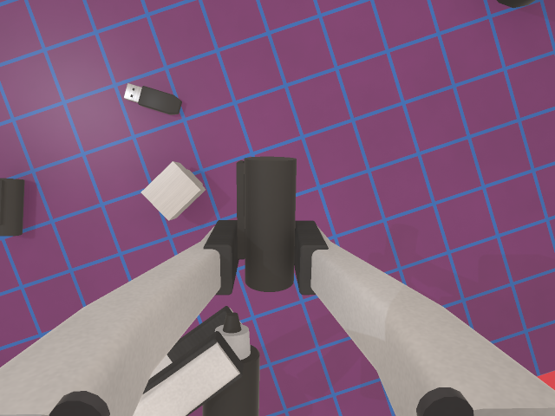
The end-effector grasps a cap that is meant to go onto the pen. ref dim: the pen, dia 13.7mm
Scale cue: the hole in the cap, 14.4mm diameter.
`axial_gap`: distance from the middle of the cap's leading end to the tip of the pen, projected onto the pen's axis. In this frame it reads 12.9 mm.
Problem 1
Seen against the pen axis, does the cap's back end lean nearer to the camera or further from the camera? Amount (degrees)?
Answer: nearer, 11°
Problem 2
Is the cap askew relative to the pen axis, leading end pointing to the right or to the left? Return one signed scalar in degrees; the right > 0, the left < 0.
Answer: +1
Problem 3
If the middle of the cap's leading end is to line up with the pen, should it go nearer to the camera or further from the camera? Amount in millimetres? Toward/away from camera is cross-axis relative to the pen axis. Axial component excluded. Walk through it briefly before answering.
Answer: Leading end at (269, 281), pen at (232, 314)
Gap along the axis ≈ 12.9 mm
Pushed straight on, it lands at (268, 317)
Its miss has a component of 3.9 px nearer to the camera
Scale that way ≈ 0.93 px/mm
Offset = 3.9 / 0.93 = 4.2 mm
Answer: further, 4.2 mm
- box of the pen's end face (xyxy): [226, 312, 237, 316]
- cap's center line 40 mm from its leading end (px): (270, 168)
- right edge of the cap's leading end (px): (293, 281)
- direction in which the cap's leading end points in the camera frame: [-0.01, 0.98, 0.22]
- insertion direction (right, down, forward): [-0.02, 1.00, 0.03]
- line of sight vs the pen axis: 72°
